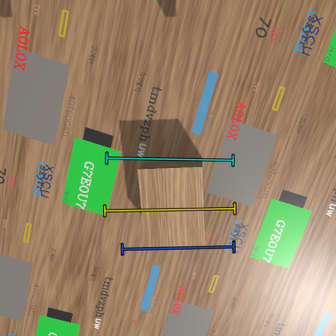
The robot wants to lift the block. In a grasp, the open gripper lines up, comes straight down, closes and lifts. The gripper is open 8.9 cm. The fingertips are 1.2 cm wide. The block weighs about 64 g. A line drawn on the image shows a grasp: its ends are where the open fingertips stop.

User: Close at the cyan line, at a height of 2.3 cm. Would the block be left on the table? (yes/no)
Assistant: no
